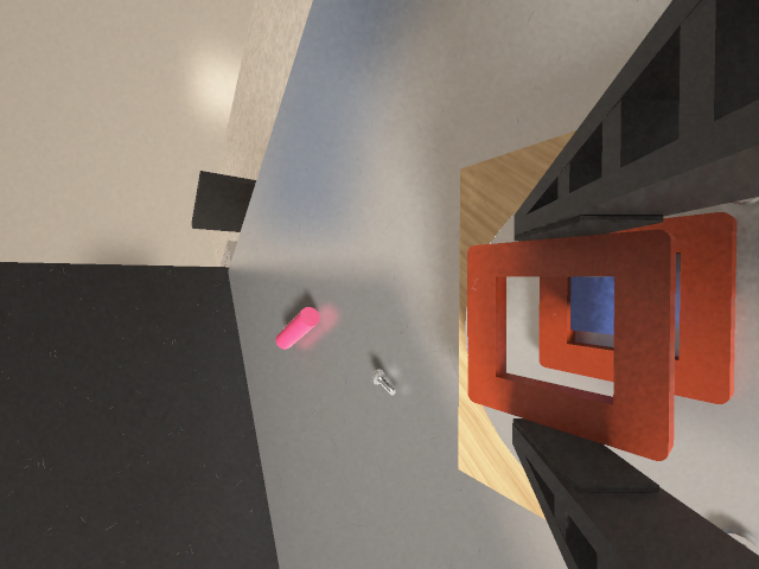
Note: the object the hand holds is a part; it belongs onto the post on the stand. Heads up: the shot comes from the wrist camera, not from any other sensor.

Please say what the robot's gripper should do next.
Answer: Tilt the part's back end 3.8 degrees further from the camera, pivoting on its leading end. Move the part 4 mm toward the top of the picture and 5 mm nearer to the camera. Then push it straight on.
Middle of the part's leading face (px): [557, 330]
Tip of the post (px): [600, 305]
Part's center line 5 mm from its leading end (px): [547, 333]
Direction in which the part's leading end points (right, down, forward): [0.76, -0.02, 0.65]
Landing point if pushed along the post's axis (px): [580, 326]
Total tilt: 4.3 degrees
